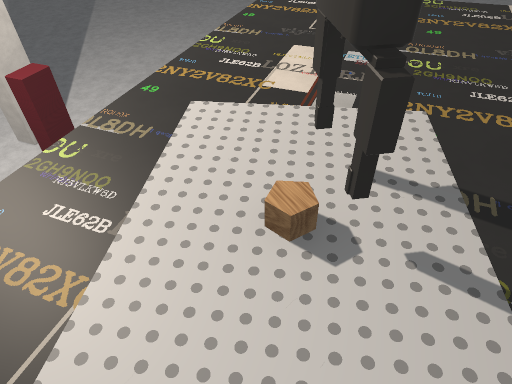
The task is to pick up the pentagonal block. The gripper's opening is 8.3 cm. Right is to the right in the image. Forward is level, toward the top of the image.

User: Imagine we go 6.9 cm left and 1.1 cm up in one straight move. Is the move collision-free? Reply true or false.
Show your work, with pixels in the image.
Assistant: Path of the gripper's tip: [337, 155] to [254, 145]
Height above the table: 3.7 cm to 4.8 cm
Nothing is in the way.
Answer: true
